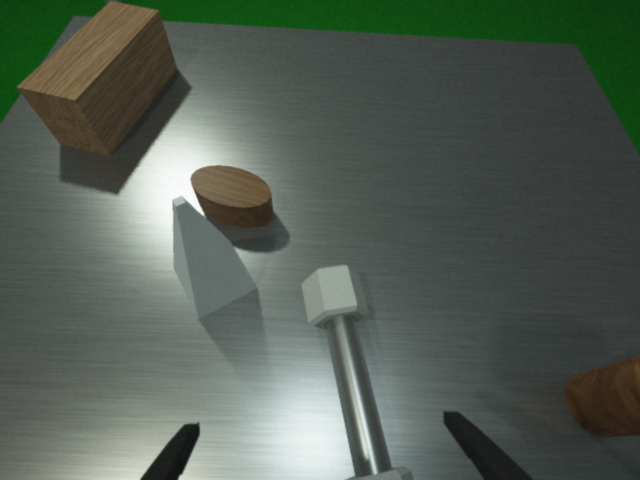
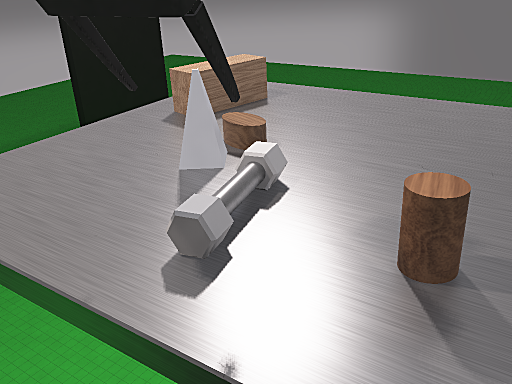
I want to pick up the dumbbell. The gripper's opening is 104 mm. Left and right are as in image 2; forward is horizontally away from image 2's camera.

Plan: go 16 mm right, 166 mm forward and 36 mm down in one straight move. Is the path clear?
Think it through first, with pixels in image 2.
Path of the gripper's tip: (181, 94) to (217, 89)
Height above the table: 119 mm to 82 mm
Nothing is in the way.
Answer: Yes.
